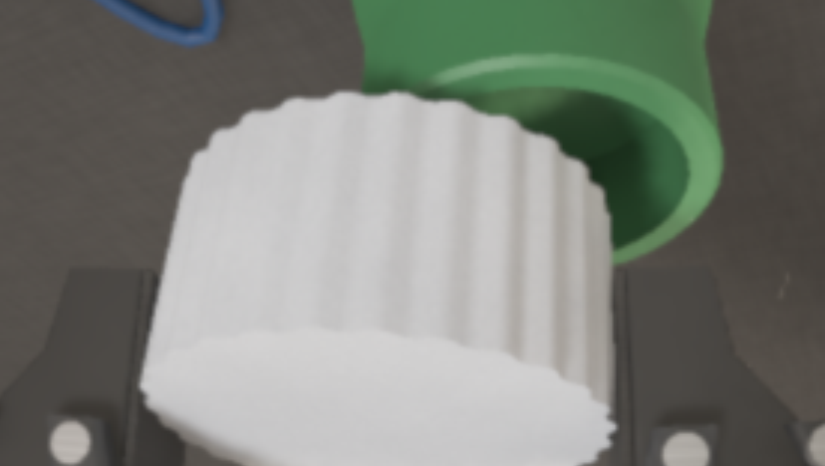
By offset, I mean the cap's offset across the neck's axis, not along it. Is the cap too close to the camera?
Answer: No.
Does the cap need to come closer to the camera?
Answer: Yes.
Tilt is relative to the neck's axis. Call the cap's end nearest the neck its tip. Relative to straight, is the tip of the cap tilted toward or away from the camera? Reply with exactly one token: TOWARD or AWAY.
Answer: TOWARD
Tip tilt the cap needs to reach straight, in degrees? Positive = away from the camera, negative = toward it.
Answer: +2.0°
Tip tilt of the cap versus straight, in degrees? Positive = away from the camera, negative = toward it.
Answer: -2.0°
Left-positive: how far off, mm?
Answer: 17.2 mm
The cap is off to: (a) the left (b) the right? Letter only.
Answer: a
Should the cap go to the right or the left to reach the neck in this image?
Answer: The right
